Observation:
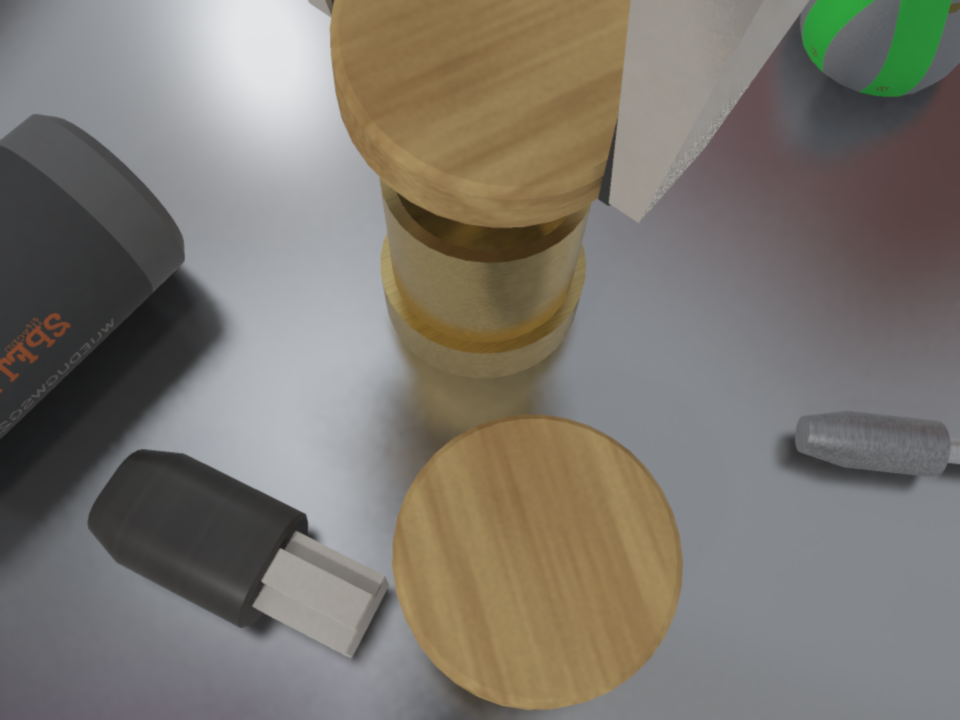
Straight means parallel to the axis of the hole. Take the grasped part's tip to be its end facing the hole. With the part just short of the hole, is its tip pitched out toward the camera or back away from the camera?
Back away from the camera
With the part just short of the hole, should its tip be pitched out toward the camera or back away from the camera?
Out toward the camera
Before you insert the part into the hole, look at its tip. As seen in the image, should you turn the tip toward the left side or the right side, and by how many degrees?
The right side, 4.9 degrees
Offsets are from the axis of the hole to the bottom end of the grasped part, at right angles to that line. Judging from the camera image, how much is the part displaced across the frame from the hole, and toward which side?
1.0 mm toward the left
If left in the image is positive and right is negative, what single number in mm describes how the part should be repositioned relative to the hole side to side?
-1.0 mm
